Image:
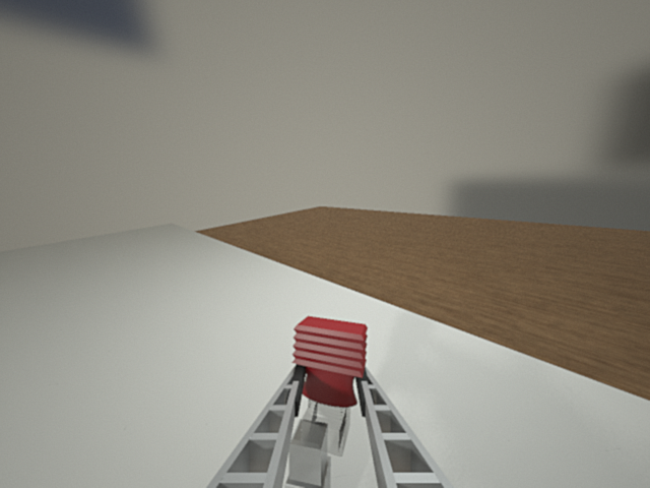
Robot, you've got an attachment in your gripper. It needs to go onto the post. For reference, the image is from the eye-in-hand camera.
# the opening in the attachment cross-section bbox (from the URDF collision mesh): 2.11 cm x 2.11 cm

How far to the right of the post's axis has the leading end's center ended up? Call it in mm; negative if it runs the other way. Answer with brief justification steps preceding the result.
Leading end at (326, 433), post at (309, 430)
Gap along the axis ≈ 1.0 mm
Pushed straight on, it lands at (326, 435)
Its miss has a component of 17.2 px to the right
Scale that way ≈ 1.5 px/mm
Offset = 17.2 / 1.5 = 11.5 mm
=> 11.5
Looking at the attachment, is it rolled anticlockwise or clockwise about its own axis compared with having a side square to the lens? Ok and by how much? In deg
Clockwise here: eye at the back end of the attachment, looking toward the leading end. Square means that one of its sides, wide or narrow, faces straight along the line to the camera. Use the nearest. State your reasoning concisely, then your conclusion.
Across its leading end, its midline runs from (307, 427) to (346, 439)
Square to the camera, that would run from (306, 432) to (347, 434)
So it's rolled about 14° clockwise
=> 14 degrees clockwise
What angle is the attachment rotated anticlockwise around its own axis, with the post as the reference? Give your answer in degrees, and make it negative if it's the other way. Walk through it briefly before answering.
Across its leading end, its midline runs from (307, 427) to (346, 439)
Matched to the post, that would run from (307, 429) to (347, 437)
So it's rolled about 5° clockwise
=> -5
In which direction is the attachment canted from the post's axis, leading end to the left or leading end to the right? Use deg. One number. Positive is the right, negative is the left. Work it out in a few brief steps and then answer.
Leading end at (326, 433)
50 mm back along its center line: (330, 356)
If it were straight, that would be at (327, 356)
The difference has a component of 3.1 px to the right
At about 1.5 px/mm, that's 3.1 / 1.5 = 2.1 mm
Its back end leans asin(2.1 / 50) = 2° that way, so its leading end points to the left
=> -2
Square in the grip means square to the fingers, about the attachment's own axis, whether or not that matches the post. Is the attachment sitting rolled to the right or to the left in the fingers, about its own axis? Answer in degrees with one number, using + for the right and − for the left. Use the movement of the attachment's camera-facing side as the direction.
-16
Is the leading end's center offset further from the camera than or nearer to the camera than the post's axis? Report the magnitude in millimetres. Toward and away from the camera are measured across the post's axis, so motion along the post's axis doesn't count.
4.0 mm nearer
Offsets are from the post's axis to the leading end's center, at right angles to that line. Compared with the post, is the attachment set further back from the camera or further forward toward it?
Further forward
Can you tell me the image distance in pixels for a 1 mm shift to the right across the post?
1.5
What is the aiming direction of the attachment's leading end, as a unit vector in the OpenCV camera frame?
[-0.05, 1.00, -0.02]
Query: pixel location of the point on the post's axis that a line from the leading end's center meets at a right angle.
(309, 429)
